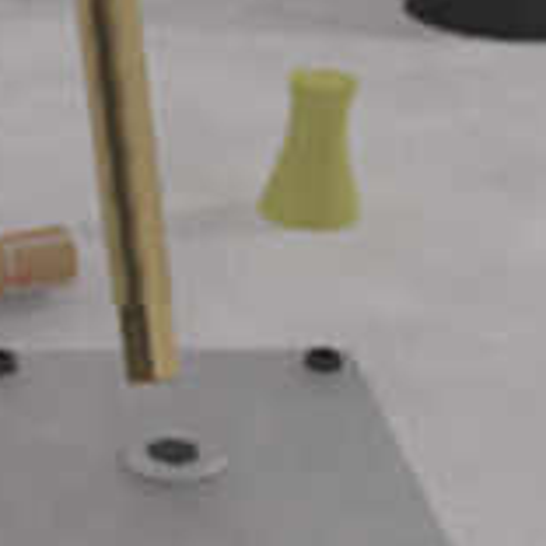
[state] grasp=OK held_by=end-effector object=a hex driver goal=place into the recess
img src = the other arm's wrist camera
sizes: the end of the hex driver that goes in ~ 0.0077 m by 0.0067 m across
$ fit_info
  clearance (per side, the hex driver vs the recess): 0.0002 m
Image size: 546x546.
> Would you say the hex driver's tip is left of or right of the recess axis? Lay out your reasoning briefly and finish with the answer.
Tip at (152,379), recess at (173,451)
Gap along the axis ≈ 10.6 mm
Pushed straight in, it lands at (148,452)
Its miss has a component of 24.5 px left
Scale that way ≈ 7.51 px/mm
Offset = 24.5 / 7.51 = 3.3 mm
So: left
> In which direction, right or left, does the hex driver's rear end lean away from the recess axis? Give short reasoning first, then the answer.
Tip at (152,379)
30 mm back along its center line: (122,134)
If it were straight, that would be at (165,146)
The difference has a component of 44.6 px left
At about 8.39 px/mm, that's 44.6 / 8.39 = 5.3 mm
Its rear end leans asin(5.3 / 30) = 10° that way, so its tip points right
So: left
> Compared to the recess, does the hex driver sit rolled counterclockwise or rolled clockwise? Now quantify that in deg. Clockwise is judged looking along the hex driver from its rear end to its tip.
Unclear from this view: probably between 8° clockwise and 20° counterclockwise. A closer look or another angle would help.
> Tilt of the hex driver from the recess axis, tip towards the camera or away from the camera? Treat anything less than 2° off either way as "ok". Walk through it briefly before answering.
If it were straight, the hex driver would be seen about 63° from end-on
It's seen about 80° from end-on
Its rear end leans 80 - 63 = 17° away from the camera, so its tip points towards the camera
So: towards
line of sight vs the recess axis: 61°
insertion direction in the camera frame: [-0.07, 0.79, 0.61]
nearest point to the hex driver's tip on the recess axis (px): (178,378)
